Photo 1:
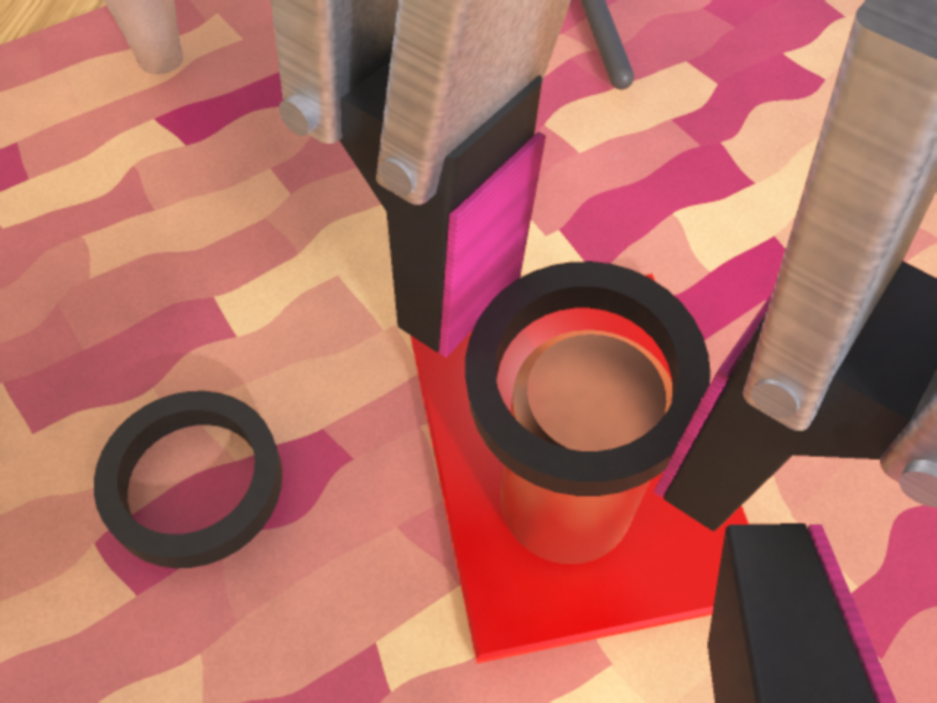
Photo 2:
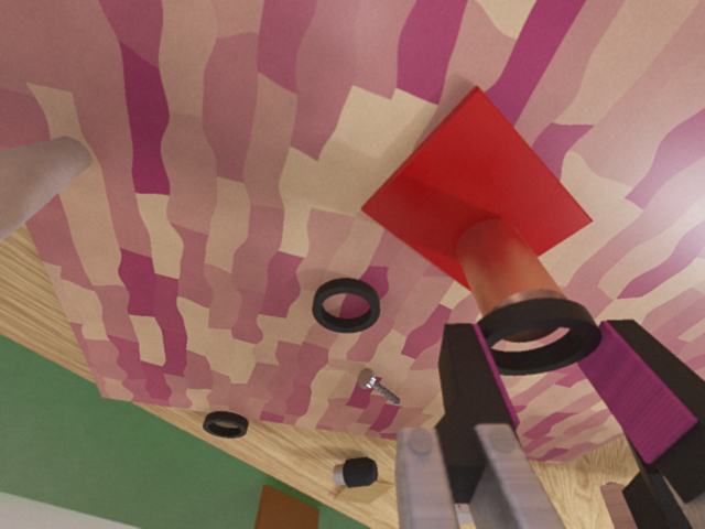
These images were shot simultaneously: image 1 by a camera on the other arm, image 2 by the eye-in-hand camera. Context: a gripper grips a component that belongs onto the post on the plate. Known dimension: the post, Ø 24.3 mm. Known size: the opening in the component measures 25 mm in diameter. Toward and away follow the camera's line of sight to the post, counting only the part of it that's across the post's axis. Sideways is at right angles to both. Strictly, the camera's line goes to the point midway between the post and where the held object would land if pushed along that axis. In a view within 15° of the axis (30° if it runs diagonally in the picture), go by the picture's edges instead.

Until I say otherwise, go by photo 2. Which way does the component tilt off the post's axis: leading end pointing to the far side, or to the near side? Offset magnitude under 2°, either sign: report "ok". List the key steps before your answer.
If it were straight, the component would be seen about 56° from end-on
It's seen about 62° from end-on
Its rear end leans 62 - 56 = 6° to the far side, so its leading end points to the near side
Answer: near side

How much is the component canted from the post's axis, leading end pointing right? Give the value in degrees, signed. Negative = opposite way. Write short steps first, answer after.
Leading end at [525, 331]
10 mm back along its center line: [538, 362]
If it were straight, that would be at [540, 360]
The difference has a component of 3.0 px left
At about 3.96 px/mm, that's 3.0 / 3.96 = 0.8 mm
Its rear end leans asin(0.8 / 10) = 5° that way, so its leading end points right
Answer: 5

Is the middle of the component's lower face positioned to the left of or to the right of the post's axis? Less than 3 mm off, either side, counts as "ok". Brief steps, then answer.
Leading end at [525, 331], post at [529, 322]
Gap along the axis ≈ 2.2 mm
Pushed straight on, it lands at [522, 325]
Its miss has a component of 7.7 px left
Scale that way ≈ 3.59 px/mm
Offset = 7.7 / 3.59 = 2.1 mm
Answer: ok
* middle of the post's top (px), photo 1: [596, 392]
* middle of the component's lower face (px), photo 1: [583, 384]
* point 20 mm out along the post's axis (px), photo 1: [618, 315]
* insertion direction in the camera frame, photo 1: [-0.02, 0.53, 0.85]
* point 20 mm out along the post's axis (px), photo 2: [563, 384]
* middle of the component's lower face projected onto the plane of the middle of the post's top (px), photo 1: [582, 392]

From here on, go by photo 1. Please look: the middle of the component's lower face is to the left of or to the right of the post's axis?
left

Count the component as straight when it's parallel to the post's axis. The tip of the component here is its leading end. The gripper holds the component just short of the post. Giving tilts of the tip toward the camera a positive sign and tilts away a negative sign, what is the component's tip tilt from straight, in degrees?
-7°

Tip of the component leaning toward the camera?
No
